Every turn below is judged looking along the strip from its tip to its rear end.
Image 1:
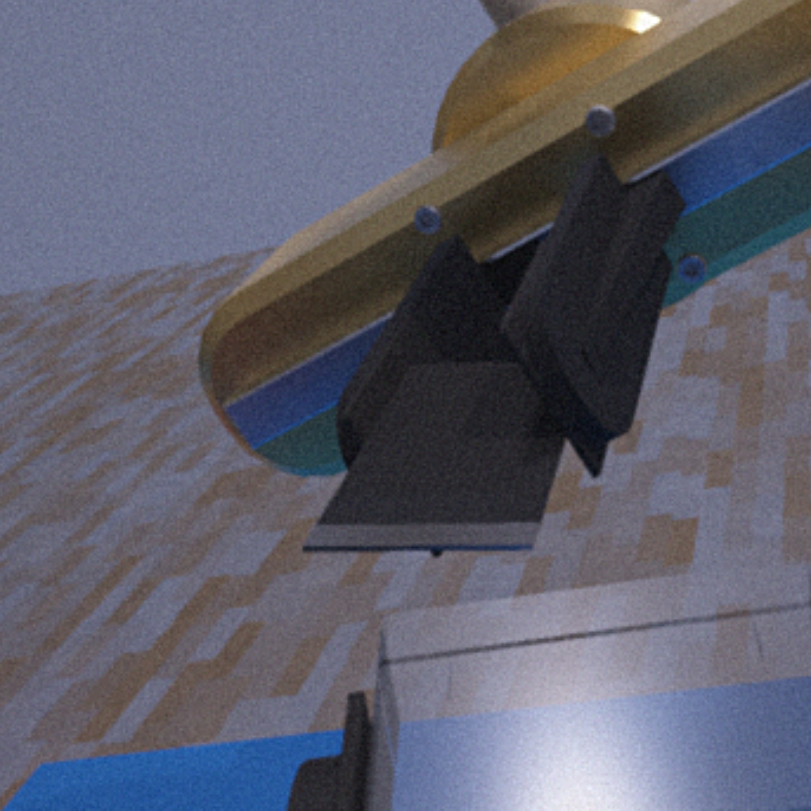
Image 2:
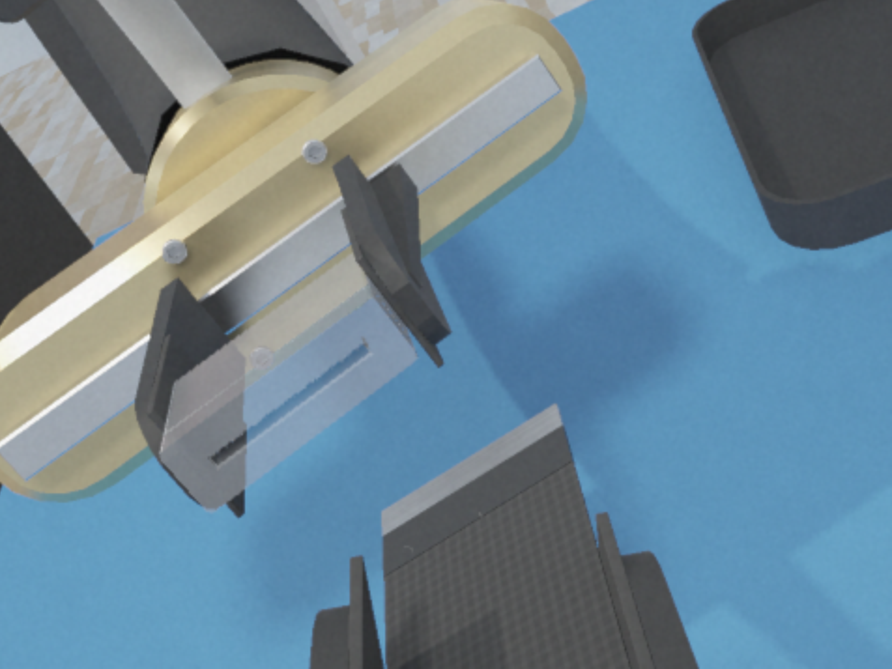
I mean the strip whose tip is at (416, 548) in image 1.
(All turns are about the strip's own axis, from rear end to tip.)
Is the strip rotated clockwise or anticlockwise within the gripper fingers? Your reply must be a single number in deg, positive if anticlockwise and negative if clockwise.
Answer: -27
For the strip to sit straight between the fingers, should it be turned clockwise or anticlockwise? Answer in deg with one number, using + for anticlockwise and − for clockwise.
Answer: 27
